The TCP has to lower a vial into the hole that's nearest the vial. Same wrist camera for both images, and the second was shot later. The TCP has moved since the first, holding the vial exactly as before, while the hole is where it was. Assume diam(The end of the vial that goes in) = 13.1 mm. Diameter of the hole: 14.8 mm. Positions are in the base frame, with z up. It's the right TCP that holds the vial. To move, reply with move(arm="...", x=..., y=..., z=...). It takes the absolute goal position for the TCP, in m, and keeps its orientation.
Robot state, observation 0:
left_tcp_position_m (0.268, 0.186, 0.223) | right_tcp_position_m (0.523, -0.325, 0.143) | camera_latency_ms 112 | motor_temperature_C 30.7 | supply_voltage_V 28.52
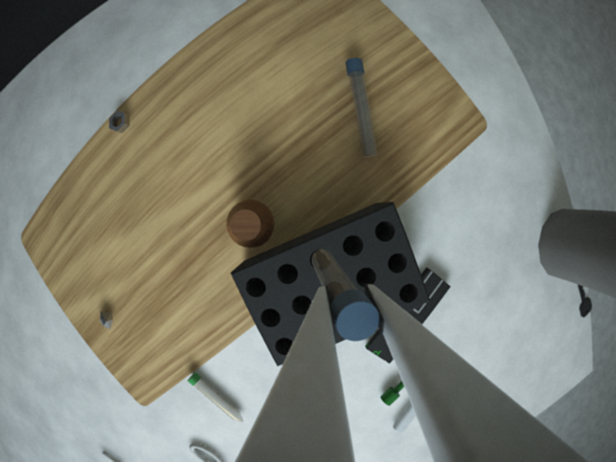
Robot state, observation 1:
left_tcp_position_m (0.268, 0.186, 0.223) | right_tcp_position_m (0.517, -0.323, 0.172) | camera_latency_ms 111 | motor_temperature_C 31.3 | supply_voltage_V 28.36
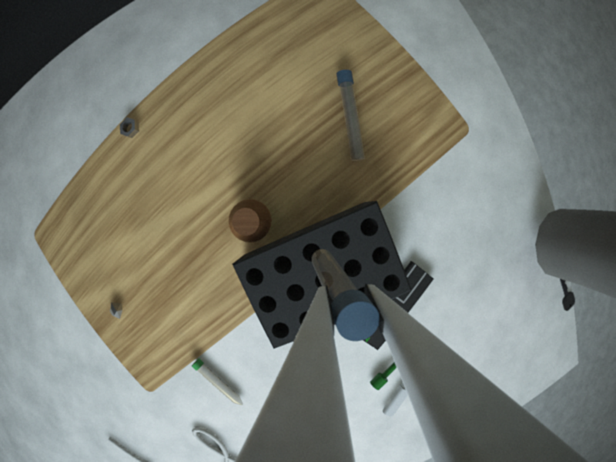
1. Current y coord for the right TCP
-0.323 m
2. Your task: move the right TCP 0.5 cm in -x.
move(arm="right", x=0.512, y=-0.323, z=0.172)
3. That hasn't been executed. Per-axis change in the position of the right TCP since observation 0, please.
(-0.006, 0.002, 0.029)
